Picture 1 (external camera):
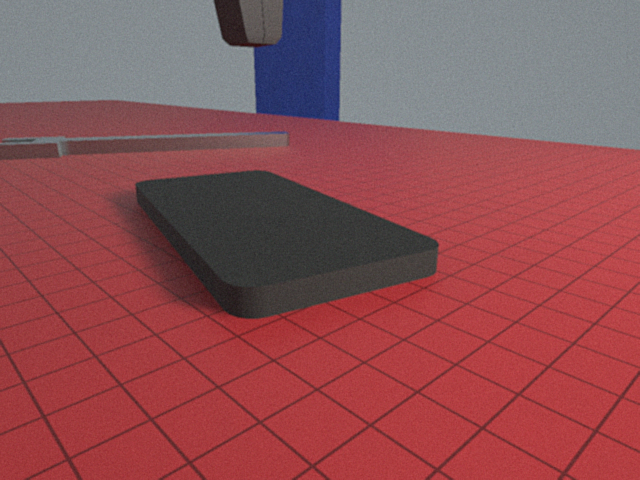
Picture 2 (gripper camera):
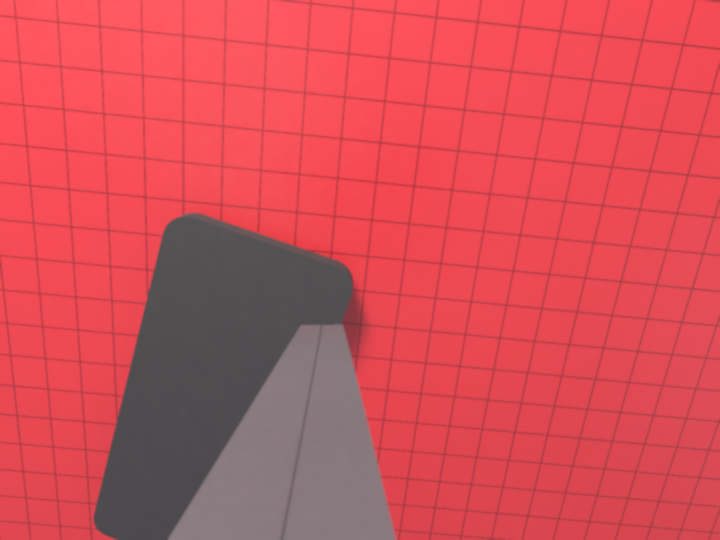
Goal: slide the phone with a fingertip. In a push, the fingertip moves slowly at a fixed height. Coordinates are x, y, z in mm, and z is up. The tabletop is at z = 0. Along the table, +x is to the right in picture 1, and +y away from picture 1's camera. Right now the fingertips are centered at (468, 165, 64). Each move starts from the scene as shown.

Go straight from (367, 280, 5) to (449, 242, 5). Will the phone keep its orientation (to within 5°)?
No

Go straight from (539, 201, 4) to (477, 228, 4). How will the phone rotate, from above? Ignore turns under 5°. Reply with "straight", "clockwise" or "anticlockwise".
clockwise

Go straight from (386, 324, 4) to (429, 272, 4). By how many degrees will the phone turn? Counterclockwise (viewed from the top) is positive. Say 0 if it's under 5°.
0

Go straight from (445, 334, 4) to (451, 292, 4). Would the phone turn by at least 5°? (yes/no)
no

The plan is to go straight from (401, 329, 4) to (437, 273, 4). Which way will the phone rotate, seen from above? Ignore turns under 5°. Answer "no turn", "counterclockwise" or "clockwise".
no turn

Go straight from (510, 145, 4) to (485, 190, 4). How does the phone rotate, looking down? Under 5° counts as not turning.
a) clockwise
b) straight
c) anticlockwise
b
